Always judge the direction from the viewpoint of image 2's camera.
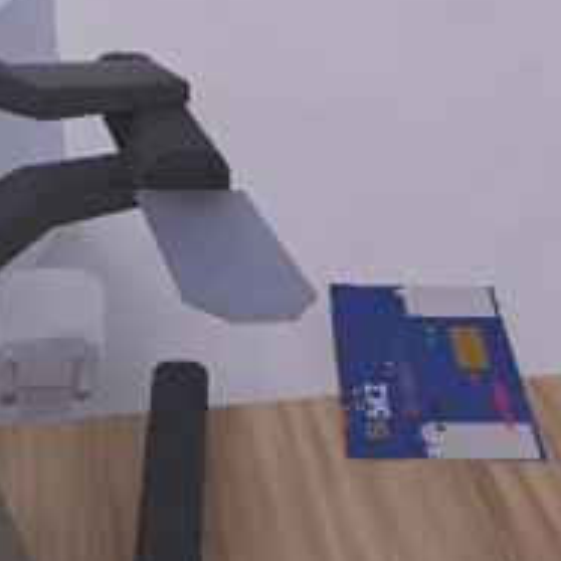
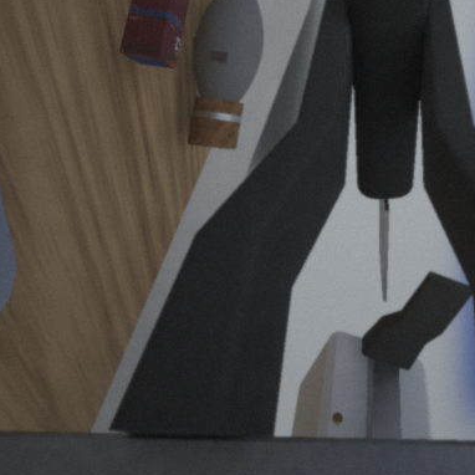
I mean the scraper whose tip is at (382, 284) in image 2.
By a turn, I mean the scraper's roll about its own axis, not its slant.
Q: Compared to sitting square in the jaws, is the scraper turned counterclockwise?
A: yes
